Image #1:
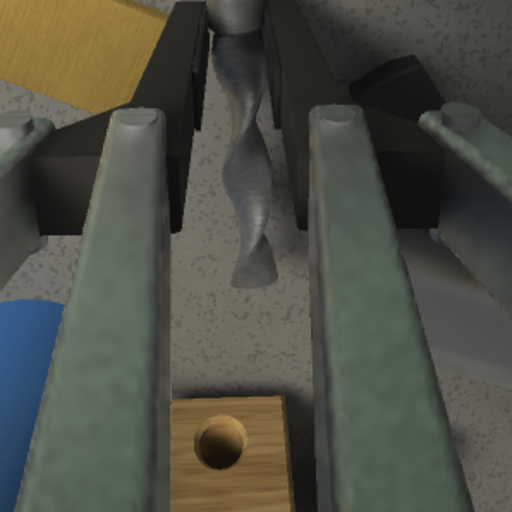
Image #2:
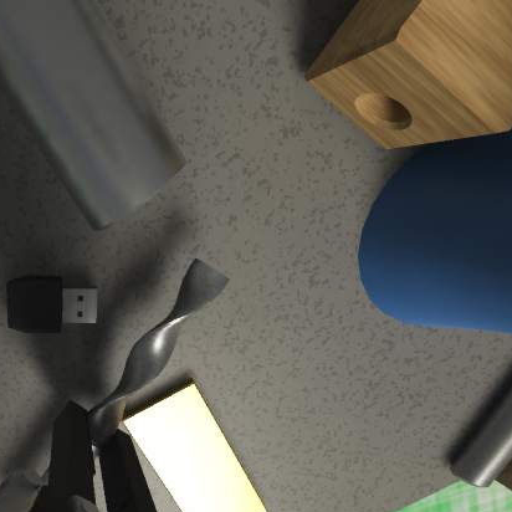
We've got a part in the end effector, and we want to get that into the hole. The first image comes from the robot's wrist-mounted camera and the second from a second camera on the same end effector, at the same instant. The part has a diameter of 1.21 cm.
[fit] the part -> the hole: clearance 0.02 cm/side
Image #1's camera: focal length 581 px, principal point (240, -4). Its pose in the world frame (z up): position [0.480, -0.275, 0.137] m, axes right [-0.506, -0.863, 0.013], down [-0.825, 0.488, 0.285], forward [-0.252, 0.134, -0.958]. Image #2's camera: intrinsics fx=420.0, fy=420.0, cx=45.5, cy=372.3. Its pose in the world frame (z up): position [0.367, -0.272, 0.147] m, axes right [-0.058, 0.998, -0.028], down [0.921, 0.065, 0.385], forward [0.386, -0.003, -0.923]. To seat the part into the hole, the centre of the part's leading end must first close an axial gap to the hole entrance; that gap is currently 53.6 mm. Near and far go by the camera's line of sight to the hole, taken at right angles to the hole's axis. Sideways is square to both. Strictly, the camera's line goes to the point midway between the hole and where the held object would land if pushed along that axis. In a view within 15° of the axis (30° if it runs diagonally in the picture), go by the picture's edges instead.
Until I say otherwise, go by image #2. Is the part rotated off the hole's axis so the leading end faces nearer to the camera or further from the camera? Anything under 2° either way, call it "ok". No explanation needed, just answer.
ok
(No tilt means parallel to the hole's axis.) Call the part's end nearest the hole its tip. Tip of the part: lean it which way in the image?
Right
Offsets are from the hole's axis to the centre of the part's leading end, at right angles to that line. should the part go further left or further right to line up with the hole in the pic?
further right
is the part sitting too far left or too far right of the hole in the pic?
too far left
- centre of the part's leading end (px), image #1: (254, 280)
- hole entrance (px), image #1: (220, 441)
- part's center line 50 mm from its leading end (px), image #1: (241, 97)
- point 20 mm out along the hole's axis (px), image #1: (218, 385)
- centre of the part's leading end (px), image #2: (213, 268)
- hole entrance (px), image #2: (382, 112)
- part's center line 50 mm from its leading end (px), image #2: (118, 398)
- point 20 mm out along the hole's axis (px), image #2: (323, 183)
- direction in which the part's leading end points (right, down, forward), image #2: [0.50, -0.79, -0.35]
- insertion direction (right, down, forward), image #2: [0.53, -0.78, -0.34]
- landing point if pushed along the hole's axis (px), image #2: (354, 87)
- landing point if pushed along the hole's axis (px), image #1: (258, 440)
